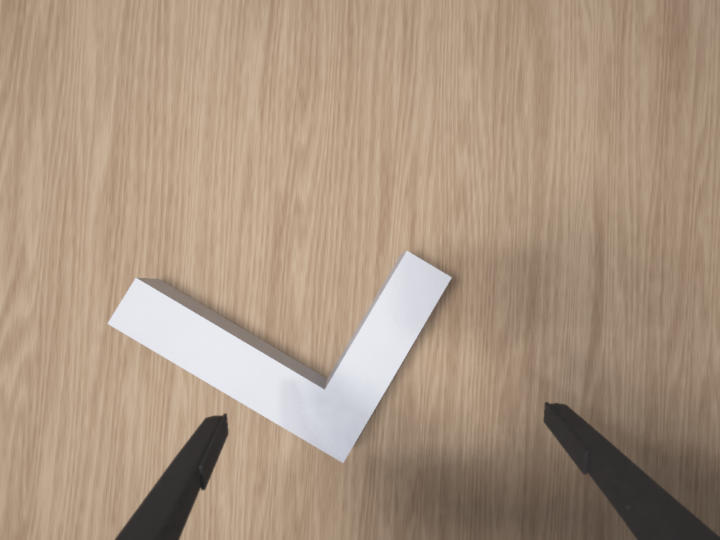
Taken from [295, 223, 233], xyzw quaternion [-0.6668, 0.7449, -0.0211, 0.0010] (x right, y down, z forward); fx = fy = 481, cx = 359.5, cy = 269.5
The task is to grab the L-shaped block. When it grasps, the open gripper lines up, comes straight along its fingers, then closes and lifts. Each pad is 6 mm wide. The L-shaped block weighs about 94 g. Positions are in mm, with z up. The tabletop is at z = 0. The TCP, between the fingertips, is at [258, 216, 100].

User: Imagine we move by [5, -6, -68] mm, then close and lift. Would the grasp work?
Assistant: No.
